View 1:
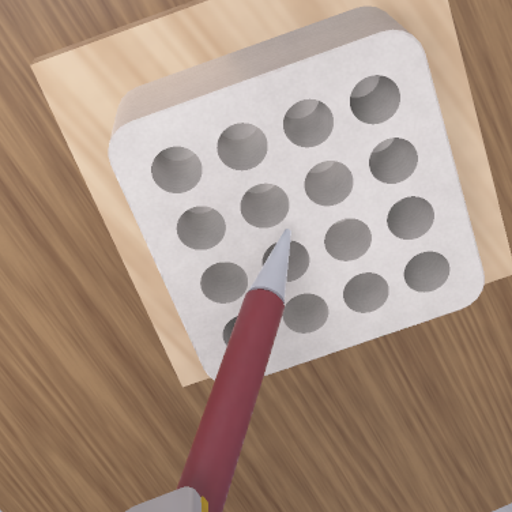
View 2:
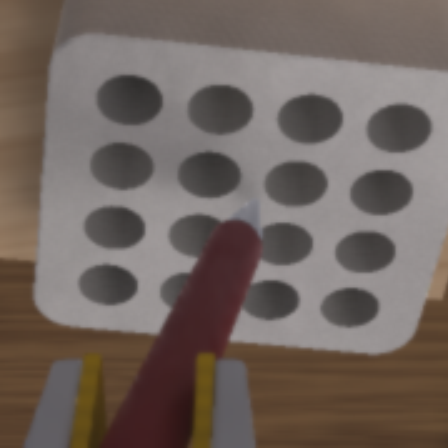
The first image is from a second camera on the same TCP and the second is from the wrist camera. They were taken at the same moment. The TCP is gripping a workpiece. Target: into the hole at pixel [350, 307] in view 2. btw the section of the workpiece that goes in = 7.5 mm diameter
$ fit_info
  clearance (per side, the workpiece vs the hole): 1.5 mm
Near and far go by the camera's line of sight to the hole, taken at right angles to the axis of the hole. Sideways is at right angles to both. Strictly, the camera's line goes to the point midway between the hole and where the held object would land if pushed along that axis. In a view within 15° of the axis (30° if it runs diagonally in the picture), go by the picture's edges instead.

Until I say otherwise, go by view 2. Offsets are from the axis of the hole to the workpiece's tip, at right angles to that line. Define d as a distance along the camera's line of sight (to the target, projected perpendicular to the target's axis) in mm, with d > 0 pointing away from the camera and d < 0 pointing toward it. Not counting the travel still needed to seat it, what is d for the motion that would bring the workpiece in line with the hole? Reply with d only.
29.2
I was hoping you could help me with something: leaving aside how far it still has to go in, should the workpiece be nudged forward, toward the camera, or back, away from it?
back
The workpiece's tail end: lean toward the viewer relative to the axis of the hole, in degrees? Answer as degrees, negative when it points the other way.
28
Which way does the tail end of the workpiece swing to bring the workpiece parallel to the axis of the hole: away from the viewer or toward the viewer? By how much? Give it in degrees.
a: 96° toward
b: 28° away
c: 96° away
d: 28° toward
b
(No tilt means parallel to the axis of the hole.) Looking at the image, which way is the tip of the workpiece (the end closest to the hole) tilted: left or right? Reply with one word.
right
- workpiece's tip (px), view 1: (287, 231)
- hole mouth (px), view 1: (375, 100)
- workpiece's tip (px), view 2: (255, 202)
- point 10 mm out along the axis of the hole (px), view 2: (354, 357)
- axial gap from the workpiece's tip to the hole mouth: 2.2 mm
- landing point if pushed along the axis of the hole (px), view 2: (255, 192)
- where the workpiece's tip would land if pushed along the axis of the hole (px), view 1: (286, 226)
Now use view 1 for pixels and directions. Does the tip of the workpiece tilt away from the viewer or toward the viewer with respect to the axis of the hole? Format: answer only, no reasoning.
toward
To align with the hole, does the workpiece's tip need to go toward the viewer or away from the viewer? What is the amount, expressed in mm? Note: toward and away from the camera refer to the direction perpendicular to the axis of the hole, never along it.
toward, 18.2 mm
